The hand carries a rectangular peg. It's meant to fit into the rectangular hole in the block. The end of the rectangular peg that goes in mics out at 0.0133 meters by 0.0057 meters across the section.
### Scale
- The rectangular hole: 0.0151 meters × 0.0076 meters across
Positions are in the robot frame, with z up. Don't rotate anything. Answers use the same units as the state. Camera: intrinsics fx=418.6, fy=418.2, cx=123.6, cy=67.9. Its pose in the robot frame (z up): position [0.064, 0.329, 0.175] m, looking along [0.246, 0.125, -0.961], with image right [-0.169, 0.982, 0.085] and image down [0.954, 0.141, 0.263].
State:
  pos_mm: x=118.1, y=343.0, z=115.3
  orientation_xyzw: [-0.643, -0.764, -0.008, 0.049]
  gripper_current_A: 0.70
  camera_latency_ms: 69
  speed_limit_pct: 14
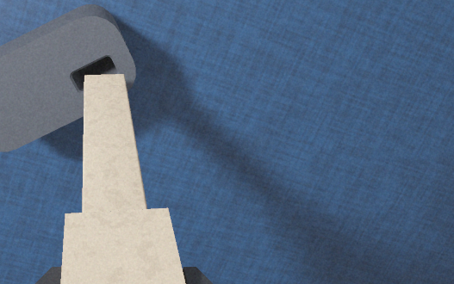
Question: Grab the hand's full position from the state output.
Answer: x=118.1, y=343.0, z=115.3
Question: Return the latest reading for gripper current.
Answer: 0.70 A
